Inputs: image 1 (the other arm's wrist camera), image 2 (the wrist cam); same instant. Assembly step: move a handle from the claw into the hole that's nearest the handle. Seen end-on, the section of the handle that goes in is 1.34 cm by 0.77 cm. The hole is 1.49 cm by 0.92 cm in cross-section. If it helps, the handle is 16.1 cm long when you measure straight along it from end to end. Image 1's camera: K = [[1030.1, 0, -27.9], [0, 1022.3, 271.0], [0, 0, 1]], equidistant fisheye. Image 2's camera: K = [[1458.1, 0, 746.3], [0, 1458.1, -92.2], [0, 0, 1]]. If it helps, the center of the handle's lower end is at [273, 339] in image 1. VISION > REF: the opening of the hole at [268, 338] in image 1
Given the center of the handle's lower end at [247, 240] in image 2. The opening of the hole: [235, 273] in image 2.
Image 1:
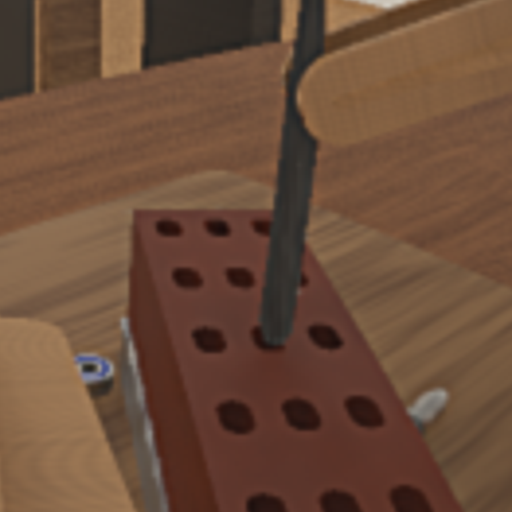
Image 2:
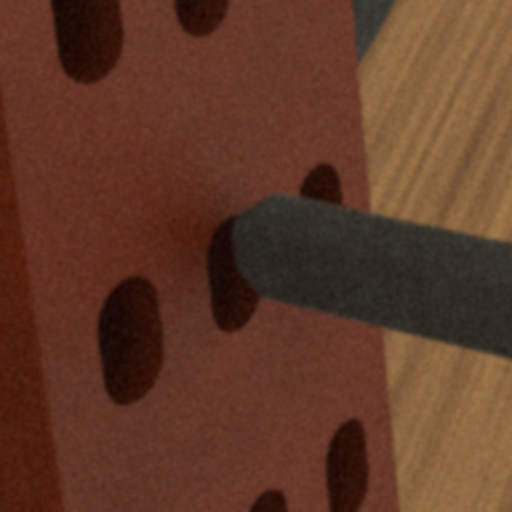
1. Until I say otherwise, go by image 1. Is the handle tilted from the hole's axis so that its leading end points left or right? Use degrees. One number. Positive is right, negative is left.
-1
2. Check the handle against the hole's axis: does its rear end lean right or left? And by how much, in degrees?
right, 1 degree
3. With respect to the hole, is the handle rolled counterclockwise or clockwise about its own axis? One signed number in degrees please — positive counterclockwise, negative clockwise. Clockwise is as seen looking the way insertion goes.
4
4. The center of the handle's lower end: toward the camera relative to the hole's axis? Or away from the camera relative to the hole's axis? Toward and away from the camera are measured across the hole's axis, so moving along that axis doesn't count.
toward
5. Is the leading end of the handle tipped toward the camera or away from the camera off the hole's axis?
toward
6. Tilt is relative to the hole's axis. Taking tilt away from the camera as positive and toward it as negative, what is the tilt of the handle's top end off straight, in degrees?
+3°
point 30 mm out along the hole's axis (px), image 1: [279, 242]
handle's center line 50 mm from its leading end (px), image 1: [296, 168]
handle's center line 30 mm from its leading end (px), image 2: [456, 288]
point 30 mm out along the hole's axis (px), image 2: [444, 308]
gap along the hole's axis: 2.6 mm
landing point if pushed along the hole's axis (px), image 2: [230, 237]
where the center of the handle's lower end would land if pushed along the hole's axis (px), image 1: [272, 347]
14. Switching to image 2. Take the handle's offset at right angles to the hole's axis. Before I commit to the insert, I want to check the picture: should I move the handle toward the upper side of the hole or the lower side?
Move it toward the lower side in the picture.
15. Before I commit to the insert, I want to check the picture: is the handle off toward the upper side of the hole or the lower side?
It's off toward the upper side in the picture.
